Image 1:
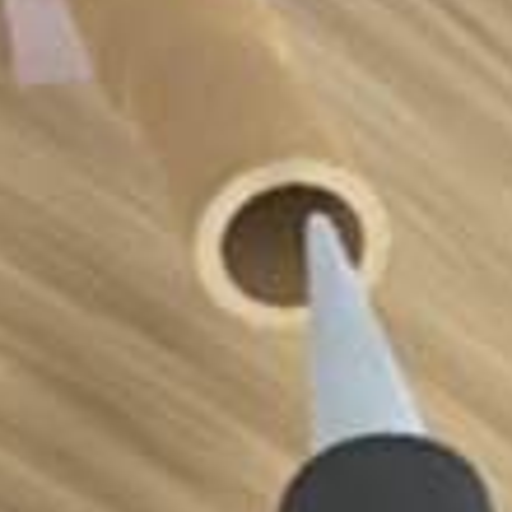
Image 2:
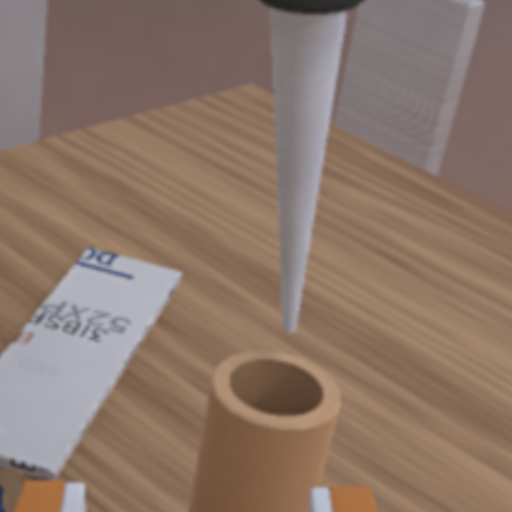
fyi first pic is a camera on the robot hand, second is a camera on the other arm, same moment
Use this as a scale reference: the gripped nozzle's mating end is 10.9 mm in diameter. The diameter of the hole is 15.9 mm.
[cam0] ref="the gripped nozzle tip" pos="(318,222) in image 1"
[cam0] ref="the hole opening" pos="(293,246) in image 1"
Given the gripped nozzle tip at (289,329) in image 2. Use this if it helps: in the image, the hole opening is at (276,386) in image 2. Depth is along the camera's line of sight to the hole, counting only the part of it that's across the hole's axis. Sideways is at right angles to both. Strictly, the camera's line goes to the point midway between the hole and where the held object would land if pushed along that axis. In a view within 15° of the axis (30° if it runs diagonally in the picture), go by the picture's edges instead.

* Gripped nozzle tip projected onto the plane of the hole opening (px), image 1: (302,195)
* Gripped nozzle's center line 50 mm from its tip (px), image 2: (307,26)
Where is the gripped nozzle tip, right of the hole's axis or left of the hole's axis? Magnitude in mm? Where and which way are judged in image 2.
Right, 0.1 mm
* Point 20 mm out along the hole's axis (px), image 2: (298,282)
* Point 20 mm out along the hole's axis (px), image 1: (336,330)
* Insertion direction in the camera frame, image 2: [-0.14, 0.80, 0.59]
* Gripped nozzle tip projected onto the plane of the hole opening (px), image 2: (281,366)
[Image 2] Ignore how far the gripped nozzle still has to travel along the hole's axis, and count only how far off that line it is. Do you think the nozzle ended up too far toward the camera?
No
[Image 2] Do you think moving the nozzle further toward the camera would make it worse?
No
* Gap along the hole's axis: 7.4 mm
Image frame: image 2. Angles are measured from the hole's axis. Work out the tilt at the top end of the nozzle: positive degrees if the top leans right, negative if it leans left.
-7°
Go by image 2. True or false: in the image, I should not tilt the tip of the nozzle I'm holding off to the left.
False
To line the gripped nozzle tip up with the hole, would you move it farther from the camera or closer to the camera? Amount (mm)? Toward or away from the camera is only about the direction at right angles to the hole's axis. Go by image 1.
Farther, 5.3 mm
